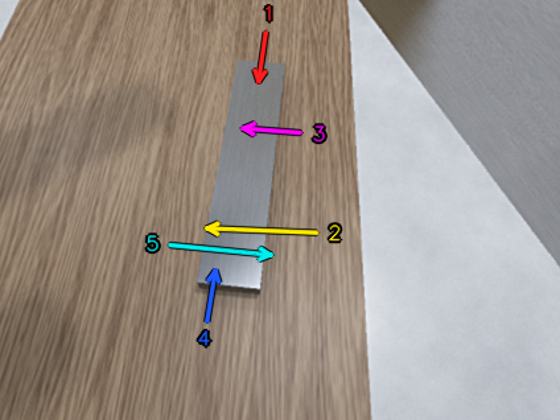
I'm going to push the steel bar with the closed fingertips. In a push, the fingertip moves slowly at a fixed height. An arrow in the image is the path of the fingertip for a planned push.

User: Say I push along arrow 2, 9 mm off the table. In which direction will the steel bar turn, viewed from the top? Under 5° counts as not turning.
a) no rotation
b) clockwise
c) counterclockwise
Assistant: b
